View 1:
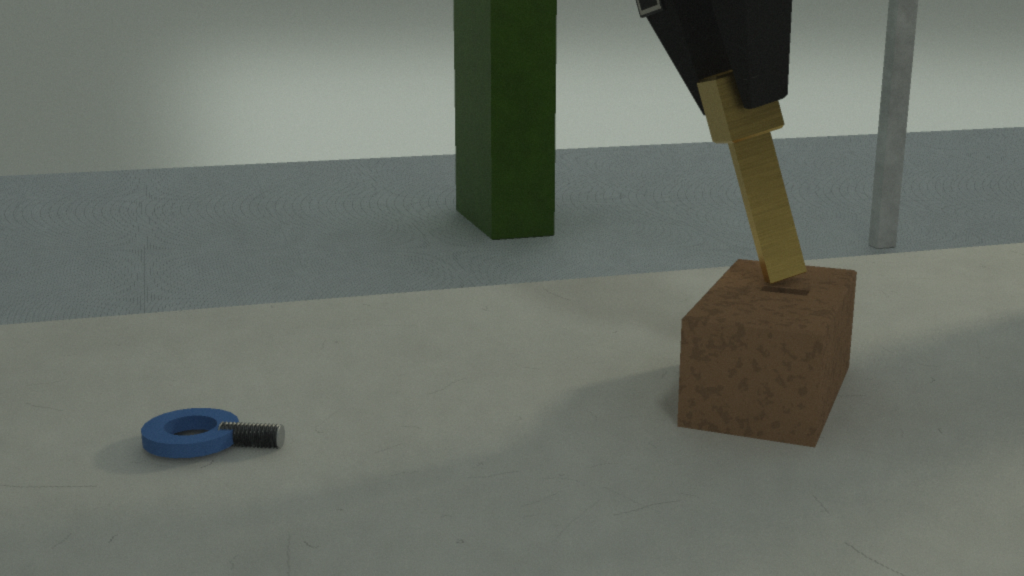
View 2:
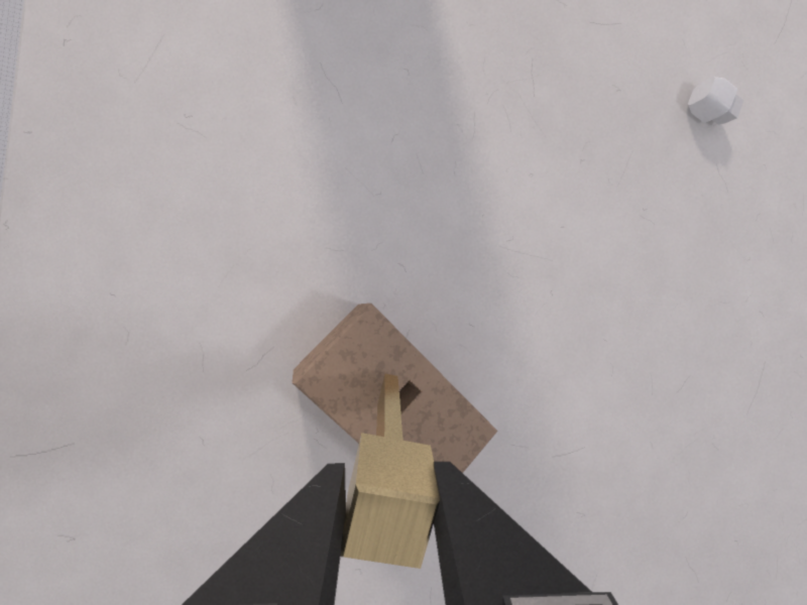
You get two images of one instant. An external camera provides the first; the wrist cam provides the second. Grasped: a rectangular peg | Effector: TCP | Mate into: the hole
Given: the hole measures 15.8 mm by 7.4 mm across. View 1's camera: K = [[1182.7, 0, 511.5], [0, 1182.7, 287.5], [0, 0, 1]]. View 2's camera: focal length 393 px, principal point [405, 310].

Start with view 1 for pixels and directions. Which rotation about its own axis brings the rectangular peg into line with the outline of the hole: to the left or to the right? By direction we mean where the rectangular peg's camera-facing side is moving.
left
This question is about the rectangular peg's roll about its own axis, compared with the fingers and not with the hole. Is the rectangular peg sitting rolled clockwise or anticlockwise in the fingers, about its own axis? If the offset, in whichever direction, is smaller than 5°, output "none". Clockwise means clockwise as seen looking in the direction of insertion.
clockwise
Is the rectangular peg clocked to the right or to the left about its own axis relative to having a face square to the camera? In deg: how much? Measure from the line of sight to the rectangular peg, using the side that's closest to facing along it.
20° right
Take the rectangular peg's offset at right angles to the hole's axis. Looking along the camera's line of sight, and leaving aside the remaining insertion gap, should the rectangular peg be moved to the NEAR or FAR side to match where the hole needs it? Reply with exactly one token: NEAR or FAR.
NEAR
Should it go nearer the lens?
Yes
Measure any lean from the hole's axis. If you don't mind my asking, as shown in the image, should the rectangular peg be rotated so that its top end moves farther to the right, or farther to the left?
Its top end should move 18° farther to the right.
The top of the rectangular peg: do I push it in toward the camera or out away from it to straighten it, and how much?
In toward the camera, 2 degrees
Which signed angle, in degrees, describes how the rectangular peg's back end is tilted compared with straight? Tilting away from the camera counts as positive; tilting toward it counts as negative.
+2°
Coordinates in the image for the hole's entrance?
[784, 290]
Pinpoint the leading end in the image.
[785, 277]
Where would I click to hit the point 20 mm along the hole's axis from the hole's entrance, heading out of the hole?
[788, 233]
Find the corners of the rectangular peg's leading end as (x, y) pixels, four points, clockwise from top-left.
[766, 282], [800, 271], [805, 272], [771, 284]
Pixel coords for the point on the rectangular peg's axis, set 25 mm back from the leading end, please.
[768, 209]
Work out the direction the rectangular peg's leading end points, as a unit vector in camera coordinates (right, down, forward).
[0.29, 0.95, 0.16]
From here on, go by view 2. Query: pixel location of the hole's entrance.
[402, 400]
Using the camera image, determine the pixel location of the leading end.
[387, 389]
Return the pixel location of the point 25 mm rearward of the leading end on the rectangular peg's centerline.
[388, 420]
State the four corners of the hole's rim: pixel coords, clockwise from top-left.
[409, 380], [421, 391], [395, 420], [383, 408]
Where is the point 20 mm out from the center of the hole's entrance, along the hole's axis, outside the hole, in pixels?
[416, 412]
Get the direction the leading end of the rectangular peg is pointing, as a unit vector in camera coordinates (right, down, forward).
[-0.05, -0.23, 0.97]
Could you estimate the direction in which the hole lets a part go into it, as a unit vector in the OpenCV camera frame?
[-0.26, 0.00, 0.97]
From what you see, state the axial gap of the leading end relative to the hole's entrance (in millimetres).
2.2
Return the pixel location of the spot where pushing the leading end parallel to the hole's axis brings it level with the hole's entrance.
[386, 388]
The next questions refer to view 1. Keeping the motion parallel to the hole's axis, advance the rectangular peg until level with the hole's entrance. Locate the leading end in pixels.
[785, 283]
